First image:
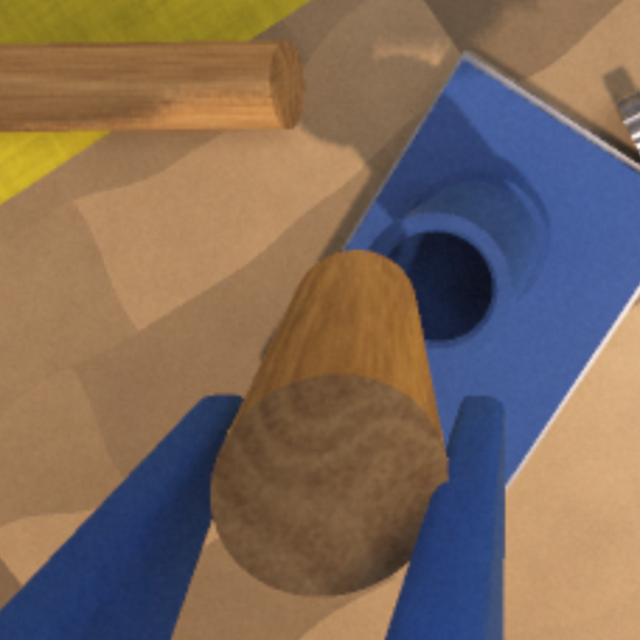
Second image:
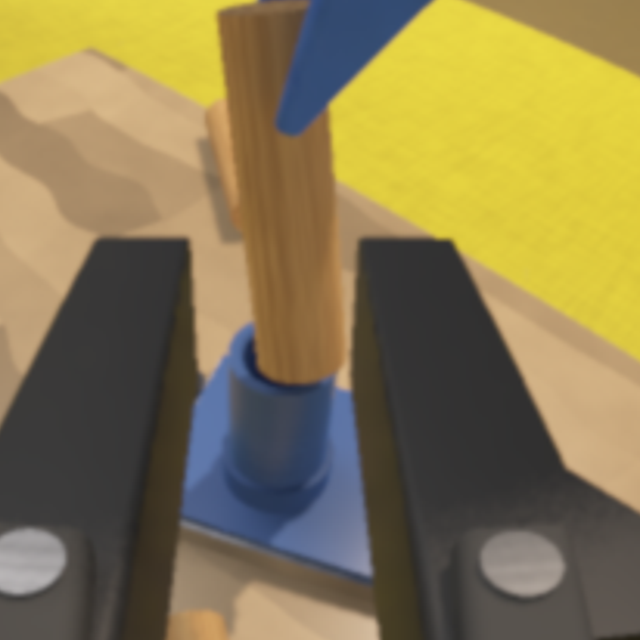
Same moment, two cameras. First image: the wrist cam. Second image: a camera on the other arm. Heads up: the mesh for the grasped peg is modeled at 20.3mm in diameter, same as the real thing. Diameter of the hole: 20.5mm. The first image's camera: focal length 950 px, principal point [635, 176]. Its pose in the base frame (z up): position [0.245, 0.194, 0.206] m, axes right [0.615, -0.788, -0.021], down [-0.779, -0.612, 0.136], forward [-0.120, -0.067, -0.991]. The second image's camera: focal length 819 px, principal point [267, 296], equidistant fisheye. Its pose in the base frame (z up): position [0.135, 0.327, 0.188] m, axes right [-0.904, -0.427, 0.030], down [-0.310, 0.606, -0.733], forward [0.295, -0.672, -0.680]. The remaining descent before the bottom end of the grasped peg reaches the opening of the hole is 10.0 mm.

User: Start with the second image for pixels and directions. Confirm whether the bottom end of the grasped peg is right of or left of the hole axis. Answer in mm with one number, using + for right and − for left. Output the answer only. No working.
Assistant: 4

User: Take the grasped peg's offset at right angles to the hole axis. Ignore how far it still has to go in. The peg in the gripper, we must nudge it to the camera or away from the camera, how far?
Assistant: Away from the camera, 10 mm.

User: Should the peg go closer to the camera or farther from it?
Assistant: Farther

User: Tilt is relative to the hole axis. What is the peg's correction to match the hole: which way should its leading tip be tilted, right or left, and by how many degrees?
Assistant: Left, 8 degrees

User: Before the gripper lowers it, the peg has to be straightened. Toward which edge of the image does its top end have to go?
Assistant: Right

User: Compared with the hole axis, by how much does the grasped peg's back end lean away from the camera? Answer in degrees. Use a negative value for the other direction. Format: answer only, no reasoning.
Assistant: 14

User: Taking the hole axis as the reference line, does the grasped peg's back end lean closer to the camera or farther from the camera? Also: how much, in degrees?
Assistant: farther, 14 degrees
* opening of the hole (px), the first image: [435, 287]
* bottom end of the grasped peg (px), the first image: [355, 309]
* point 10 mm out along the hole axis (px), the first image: [421, 302]
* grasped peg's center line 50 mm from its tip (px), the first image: [344, 392]
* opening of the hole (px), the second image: [283, 353]
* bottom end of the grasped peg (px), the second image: [302, 358]
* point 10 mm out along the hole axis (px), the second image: [285, 325]
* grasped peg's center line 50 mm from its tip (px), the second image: [282, 149]
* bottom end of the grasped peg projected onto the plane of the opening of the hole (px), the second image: [299, 387]
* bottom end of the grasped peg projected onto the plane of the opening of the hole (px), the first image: [372, 294]

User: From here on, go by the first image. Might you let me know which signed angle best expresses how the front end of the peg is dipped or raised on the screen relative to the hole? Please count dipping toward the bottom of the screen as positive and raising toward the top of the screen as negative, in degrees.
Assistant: +4°

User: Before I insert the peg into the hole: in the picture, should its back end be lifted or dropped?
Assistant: Dropped
